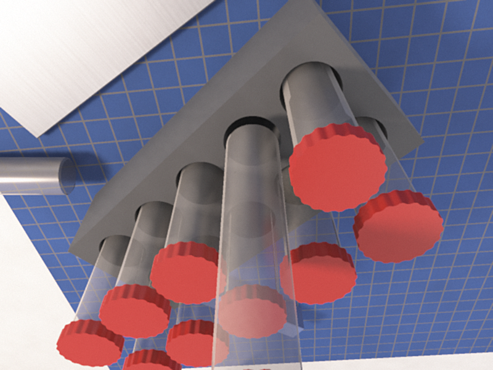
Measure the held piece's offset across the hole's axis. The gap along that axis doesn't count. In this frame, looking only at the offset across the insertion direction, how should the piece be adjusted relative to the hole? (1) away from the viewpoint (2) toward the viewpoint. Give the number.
1
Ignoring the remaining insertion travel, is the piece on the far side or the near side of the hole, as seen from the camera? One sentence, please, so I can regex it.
It is on the near side.
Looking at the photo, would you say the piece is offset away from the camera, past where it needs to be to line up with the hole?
No
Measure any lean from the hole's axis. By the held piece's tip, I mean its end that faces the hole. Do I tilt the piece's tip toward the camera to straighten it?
No.
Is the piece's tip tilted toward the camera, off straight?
Yes.
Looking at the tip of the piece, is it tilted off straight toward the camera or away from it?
Toward
